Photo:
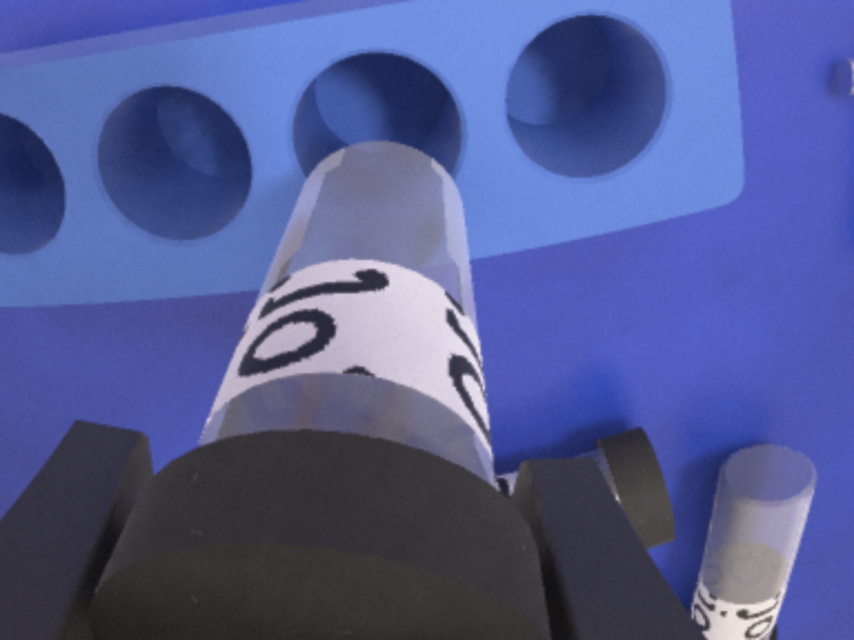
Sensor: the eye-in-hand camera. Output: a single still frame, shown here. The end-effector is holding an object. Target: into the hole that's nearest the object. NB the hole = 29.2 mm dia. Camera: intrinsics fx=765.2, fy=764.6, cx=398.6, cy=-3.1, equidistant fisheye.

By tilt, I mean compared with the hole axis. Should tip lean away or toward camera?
away
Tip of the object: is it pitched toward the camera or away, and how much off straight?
Toward, 2.5°
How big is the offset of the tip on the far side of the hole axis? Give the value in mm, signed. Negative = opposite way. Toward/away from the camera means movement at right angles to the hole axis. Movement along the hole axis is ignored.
+12.5
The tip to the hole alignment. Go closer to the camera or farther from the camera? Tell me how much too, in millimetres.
Closer, 12.5 mm
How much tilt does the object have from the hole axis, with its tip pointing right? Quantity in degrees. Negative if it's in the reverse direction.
+1.9
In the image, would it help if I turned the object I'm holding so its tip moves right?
No
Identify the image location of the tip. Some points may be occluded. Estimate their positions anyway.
(380, 217)
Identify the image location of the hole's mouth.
(376, 137)
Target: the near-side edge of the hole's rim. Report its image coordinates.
(382, 53)
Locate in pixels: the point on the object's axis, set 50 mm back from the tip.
(355, 397)
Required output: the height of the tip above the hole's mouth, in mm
5.2 mm
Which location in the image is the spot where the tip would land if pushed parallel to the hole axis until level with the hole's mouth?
(381, 206)
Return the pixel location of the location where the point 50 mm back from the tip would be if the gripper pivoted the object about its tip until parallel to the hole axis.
(371, 383)
